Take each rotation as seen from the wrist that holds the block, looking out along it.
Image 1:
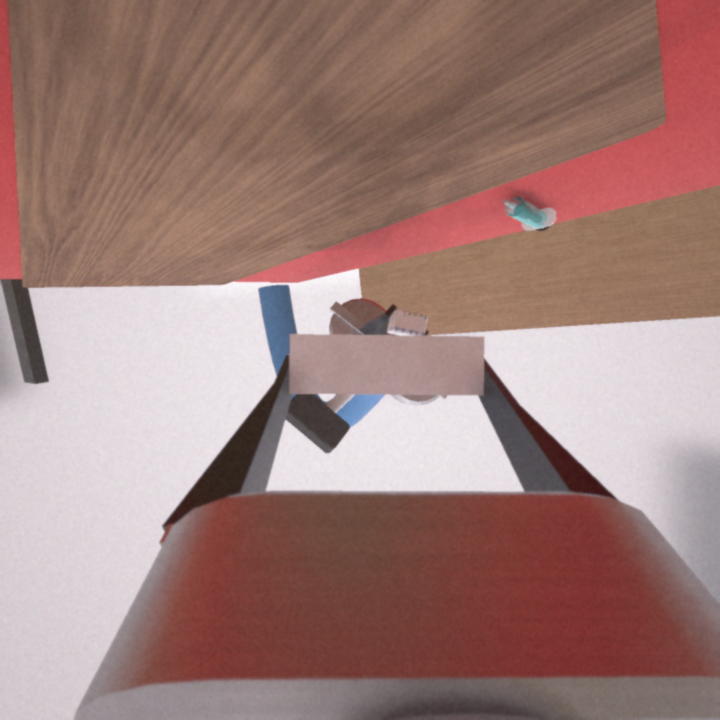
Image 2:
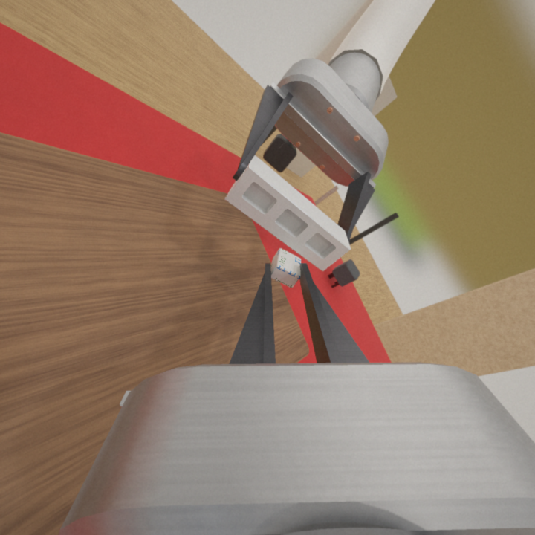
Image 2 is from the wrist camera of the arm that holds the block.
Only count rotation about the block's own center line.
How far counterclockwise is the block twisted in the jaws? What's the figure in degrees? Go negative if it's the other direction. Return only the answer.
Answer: -27
